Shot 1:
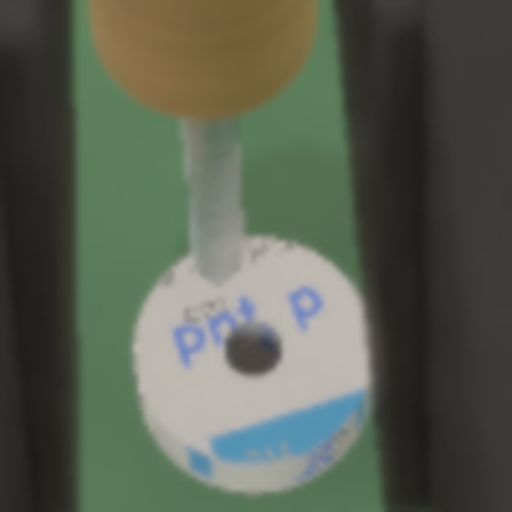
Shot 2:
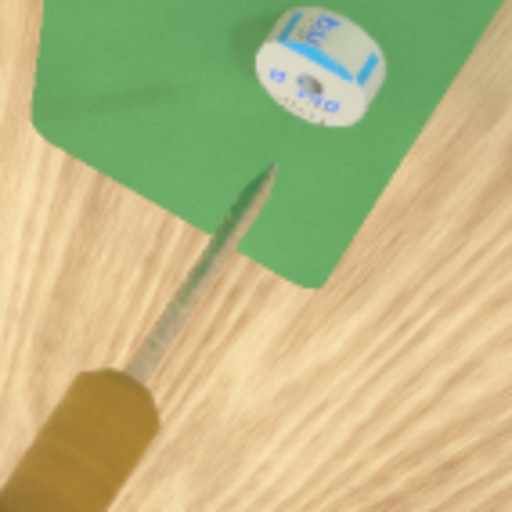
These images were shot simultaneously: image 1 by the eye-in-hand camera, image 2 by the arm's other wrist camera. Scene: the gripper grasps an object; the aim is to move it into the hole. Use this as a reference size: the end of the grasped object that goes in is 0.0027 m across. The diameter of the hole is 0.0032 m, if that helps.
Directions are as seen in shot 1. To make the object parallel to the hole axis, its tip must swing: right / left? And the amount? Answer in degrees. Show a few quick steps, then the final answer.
Tip at (218, 284)
30 mm back along its center line: (204, 30)
If it were straight, that would be at (193, 34)
The difference has a component of 11.8 px right
At about 22.53 px/mm, that's 11.8 / 22.53 = 0.5 mm
Its tail end leans asin(0.5 / 30) = 1° that way, so its tip points left
So: 1 degree right

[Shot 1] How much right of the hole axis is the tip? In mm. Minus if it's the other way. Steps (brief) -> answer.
Tip at (218, 284), hole at (253, 348)
Gap along the axis ≈ 9.4 mm
Pushed straight in, it lands at (225, 349)
Its miss has a component of 27.8 px left
Scale that way ≈ 18.66 px/mm
Offset = 27.8 / 18.66 = 1.5 mm
So: -1.5

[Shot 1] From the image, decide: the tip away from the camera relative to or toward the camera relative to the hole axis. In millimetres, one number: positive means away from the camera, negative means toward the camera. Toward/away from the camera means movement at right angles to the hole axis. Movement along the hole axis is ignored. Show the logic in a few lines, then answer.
Shot 1: tip at (218, 284), hole at (253, 348)
Shot 2: tip at (276, 162), hole at (309, 84)
Let g be the gap along the axis, d the offset away from shot 1's camera, and s the offset to the right in shot 1
s ≈ -1.5 mm
In shot 1 it looks 3.4 mm out along the axis: 0.35 g + 0.94 d + 0.01 s = 3.4
In shot 2 it looks 8.2 mm out along the axis: 0.85 g + 0.52 d - 0.08 s = 8.2
Solving: g = 9.4 mm, d = 0.1 mm
So: 0.1

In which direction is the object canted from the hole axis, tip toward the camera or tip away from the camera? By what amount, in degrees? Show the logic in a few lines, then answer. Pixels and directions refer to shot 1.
If it were straight, the object would be seen about 22° from end-on
It's seen about 22° from end-on
Its tail end leans 22 - 22 = 0°
So: 0 degrees
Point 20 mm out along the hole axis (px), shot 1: (241, 203)
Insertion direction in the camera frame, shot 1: [0.05, 0.51, 0.86]
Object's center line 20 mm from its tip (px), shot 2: (177, 313)
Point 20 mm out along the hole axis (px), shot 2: (215, 233)
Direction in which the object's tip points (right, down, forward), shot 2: [0.55, -0.81, 0.22]
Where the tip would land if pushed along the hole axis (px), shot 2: (320, 93)
